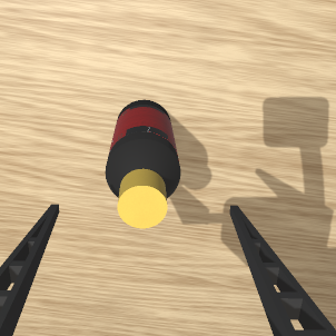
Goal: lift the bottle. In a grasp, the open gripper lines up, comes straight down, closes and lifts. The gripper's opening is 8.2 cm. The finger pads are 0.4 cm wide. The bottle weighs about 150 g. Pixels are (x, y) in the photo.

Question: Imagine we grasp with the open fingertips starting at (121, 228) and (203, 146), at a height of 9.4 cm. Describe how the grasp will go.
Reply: It slips out of the fingers as they lift.
